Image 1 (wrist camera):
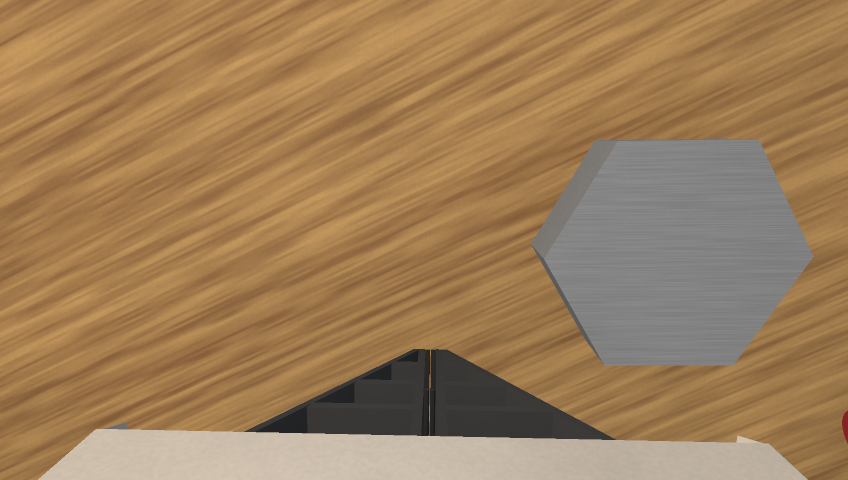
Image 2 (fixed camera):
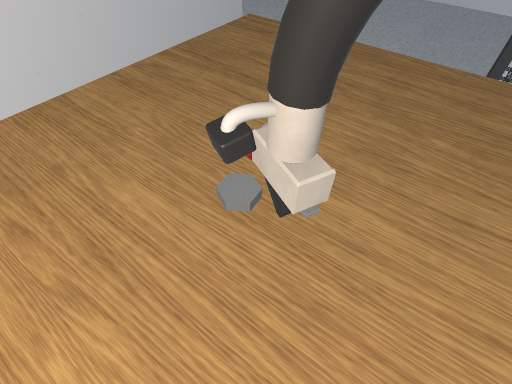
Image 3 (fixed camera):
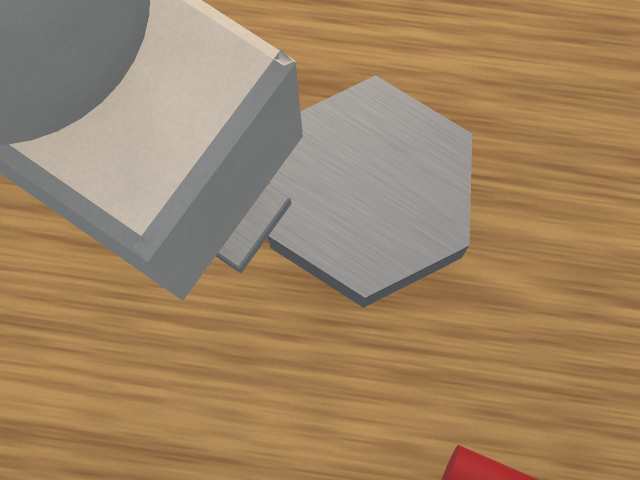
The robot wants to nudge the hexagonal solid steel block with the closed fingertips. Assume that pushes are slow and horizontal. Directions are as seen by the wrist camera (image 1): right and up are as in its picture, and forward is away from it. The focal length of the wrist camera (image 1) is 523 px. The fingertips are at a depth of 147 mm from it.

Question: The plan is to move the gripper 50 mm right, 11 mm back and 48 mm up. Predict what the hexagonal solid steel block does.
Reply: It slides, and turns clockwise by about 40° (seen from above).

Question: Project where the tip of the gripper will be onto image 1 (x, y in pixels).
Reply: [622, 199]
